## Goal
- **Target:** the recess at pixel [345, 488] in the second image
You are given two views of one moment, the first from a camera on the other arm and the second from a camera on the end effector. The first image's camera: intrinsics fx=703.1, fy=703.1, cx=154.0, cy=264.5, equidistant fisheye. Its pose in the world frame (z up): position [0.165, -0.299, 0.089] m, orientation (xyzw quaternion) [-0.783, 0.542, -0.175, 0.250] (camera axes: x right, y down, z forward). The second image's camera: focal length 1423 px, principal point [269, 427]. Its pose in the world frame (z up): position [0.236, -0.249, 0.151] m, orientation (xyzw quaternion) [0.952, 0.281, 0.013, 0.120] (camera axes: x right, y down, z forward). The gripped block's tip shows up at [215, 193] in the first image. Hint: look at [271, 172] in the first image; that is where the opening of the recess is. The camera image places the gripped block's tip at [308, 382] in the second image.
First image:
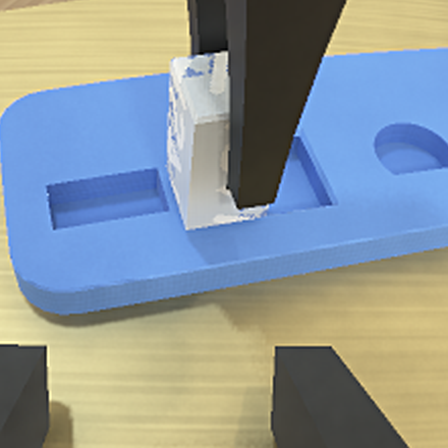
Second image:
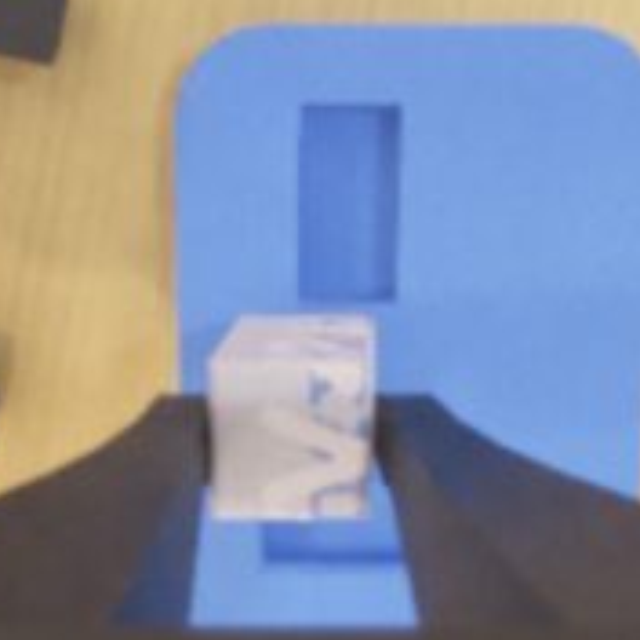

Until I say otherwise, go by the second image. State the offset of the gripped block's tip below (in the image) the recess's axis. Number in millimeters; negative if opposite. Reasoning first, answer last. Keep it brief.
Leading end at [308, 382], recess at [345, 488]
Gap along the axis ≈ 1.6 mm
Pushed straight in, it lands at [308, 379]
Its miss has a component of 108.2 px toward the top of the picture
Scale that way ≈ 8.2 px/mm
Offset = 108.2 / 8.2 = 13.2 mm
=> -13.2

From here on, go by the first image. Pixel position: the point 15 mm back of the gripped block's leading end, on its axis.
[221, 140]

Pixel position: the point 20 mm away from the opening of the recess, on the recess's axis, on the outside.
[285, 97]

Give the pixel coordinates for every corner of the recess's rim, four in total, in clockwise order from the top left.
[211, 144], [300, 133], [333, 202], [238, 217]

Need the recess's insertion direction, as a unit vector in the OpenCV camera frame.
[0.00, 0.58, 0.81]

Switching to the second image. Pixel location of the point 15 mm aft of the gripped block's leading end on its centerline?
[299, 410]

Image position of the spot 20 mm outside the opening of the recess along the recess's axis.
[347, 540]

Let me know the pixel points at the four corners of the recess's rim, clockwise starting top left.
[263, 406], [430, 407], [426, 567], [263, 565]

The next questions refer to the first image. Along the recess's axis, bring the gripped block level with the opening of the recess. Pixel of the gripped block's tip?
[214, 198]
